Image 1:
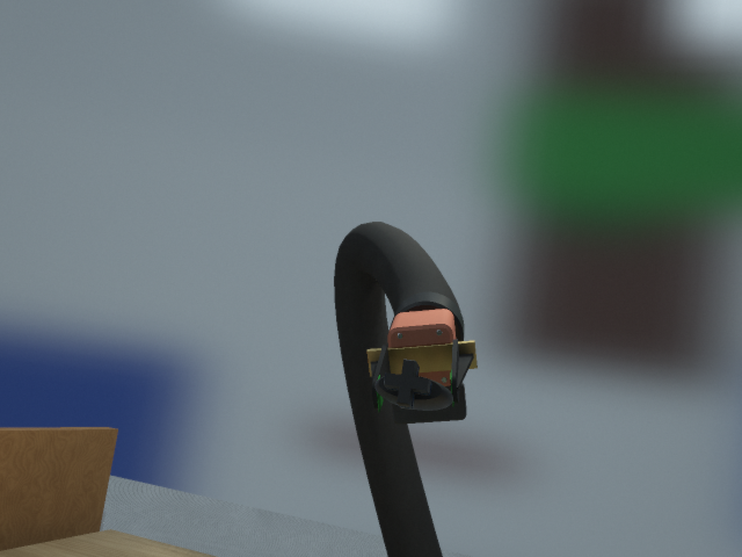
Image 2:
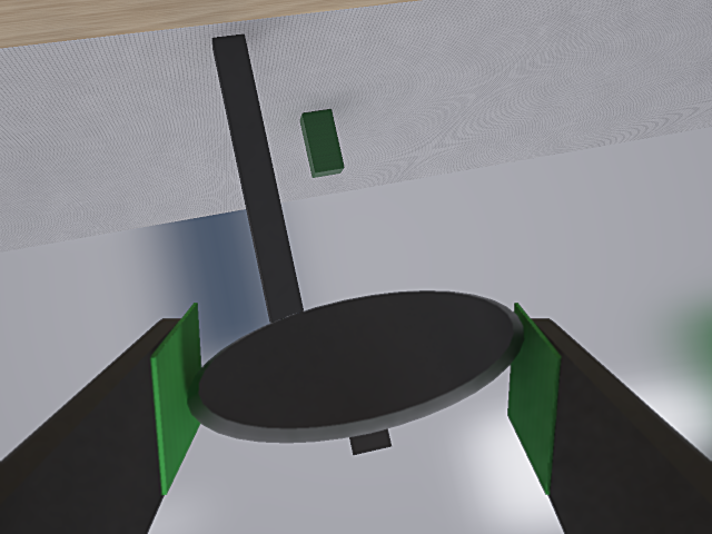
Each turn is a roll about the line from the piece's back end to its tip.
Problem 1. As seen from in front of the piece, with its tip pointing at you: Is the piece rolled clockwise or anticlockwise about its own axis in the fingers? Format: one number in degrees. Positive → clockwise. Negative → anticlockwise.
13
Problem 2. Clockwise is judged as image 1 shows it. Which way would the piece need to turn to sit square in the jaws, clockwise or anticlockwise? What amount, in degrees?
13 degrees anticlockwise
